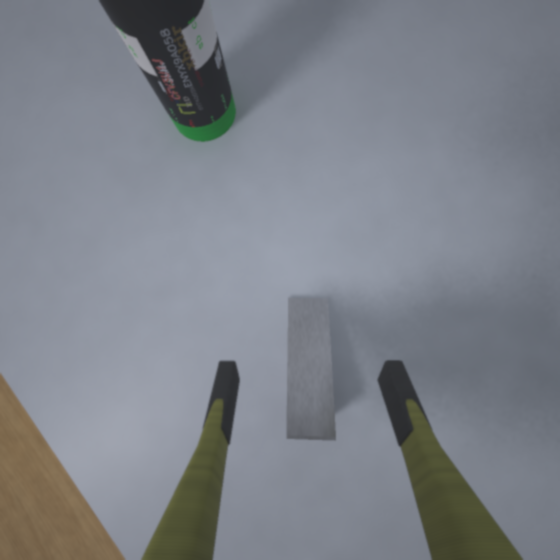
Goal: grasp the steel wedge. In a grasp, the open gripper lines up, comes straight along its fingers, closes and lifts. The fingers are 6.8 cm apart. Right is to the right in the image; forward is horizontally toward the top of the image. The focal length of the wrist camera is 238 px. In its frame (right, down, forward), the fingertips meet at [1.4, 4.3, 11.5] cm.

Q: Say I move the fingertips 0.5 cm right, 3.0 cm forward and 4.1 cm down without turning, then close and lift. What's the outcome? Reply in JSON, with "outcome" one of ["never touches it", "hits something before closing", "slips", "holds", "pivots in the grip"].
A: {"outcome": "holds"}

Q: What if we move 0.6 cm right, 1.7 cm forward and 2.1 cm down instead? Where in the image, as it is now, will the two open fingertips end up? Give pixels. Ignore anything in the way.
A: [257, 331] and [376, 330]

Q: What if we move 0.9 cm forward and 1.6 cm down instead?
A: [244, 346] and [368, 346]
